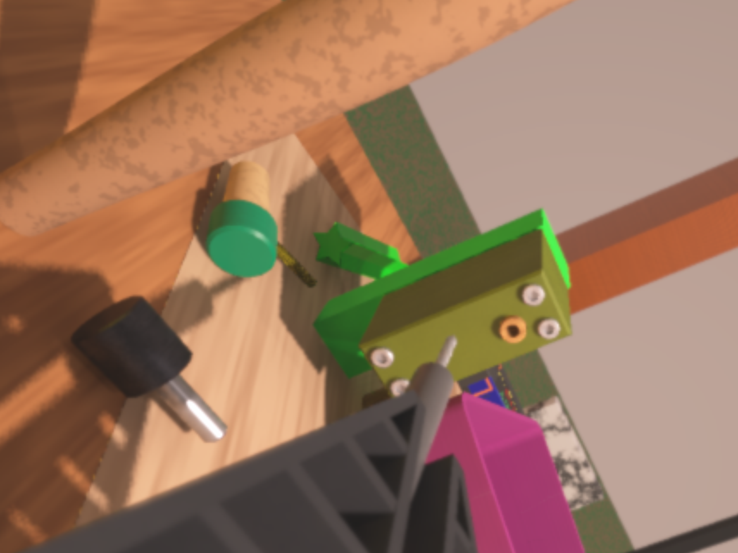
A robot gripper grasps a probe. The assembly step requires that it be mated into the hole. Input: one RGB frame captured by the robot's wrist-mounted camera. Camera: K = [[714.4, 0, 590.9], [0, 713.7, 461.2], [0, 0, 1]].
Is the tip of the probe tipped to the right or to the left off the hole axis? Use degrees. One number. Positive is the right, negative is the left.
3
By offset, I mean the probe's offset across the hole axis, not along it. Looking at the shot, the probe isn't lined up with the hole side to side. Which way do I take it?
Right
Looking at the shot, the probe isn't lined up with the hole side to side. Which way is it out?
Left
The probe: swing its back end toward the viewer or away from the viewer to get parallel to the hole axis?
Away
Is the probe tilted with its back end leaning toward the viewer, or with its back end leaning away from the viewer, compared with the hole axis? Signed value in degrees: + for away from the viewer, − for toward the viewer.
-5
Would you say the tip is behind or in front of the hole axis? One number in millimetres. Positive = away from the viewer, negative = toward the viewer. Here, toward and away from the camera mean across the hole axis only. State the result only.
-5
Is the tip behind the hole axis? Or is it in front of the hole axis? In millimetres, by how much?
In front, 5 mm
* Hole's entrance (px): (512, 331)
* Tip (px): (453, 335)
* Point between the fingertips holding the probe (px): (416, 440)
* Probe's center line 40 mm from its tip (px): (427, 393)
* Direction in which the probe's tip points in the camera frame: [-0.03, -0.46, 0.89]
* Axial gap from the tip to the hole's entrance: 23 mm
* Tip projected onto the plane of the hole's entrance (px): (461, 303)
